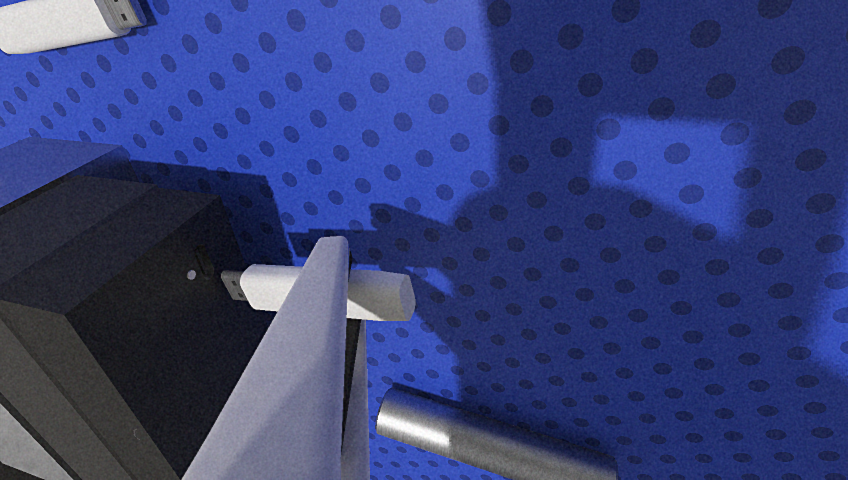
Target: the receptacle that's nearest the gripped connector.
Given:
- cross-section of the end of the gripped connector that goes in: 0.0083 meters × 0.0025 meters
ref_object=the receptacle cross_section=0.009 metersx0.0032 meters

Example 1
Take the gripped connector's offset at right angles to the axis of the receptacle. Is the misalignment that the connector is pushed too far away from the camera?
Yes
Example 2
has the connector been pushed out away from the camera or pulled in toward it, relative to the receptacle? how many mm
pushed out away from the camera, 8 mm
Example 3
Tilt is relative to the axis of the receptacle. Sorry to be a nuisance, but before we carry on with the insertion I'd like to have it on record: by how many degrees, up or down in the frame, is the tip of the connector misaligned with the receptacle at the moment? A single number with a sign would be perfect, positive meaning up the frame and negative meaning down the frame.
-5°
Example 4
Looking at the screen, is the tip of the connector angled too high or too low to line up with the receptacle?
Too low
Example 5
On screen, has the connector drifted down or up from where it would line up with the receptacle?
Down
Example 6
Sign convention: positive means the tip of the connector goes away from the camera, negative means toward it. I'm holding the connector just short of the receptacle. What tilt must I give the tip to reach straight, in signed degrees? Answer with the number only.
-4
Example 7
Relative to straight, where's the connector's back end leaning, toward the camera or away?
It's leaning toward the camera.
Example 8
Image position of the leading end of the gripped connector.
(229, 285)
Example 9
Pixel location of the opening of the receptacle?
(204, 262)
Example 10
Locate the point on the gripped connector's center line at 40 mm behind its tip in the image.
(385, 296)
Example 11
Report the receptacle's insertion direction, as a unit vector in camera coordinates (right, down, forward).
[-0.95, -0.13, 0.29]
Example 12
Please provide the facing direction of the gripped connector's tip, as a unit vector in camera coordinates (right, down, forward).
[-0.94, -0.02, 0.34]
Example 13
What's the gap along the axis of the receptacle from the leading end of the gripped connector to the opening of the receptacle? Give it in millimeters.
2 mm
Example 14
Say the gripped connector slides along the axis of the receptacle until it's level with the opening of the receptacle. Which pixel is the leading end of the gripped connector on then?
(223, 283)
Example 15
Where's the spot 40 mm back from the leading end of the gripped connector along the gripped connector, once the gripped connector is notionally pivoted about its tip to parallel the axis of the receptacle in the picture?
(388, 314)
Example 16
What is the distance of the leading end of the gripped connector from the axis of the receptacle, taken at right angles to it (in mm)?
9 mm
